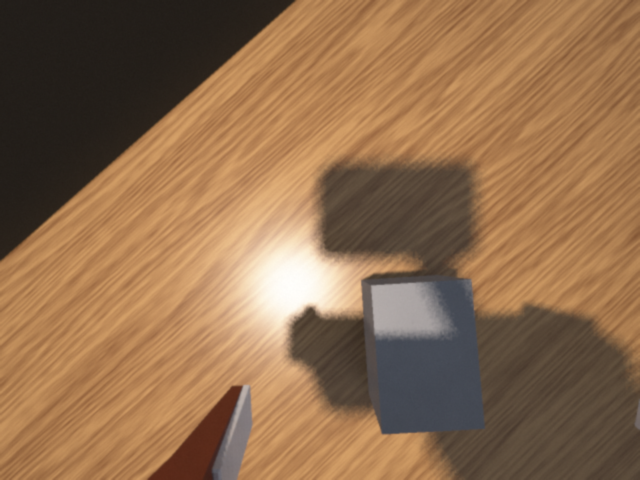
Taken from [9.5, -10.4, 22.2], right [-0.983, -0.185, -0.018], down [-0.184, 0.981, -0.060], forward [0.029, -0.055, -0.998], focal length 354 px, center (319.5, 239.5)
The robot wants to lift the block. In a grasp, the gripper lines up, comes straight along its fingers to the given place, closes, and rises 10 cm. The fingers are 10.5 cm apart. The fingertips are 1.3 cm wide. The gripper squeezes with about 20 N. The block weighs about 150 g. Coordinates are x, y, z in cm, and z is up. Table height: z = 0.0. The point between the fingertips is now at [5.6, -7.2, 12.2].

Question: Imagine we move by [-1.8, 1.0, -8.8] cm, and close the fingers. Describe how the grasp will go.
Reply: It's held firmly, and lifts cleanly.

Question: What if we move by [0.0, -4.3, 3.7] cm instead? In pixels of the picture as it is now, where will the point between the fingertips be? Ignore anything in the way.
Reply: [553, 243]

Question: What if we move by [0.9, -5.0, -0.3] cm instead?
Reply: [436, 219]

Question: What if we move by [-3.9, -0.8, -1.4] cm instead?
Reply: [556, 384]

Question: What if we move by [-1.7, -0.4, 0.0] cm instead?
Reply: [506, 402]

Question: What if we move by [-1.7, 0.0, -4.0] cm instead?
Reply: [451, 371]

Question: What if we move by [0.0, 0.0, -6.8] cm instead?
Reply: [394, 345]

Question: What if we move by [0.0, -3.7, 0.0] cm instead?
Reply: [464, 270]
